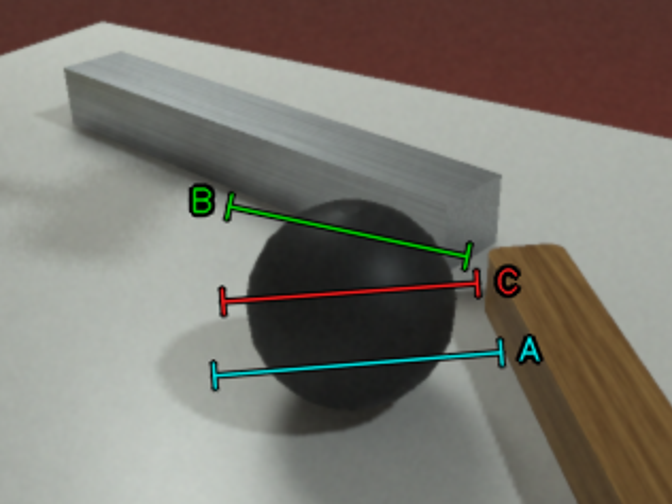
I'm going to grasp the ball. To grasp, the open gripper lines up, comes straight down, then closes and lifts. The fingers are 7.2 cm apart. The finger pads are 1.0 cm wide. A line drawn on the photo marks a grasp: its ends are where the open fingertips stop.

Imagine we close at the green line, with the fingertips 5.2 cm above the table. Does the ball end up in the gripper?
No.
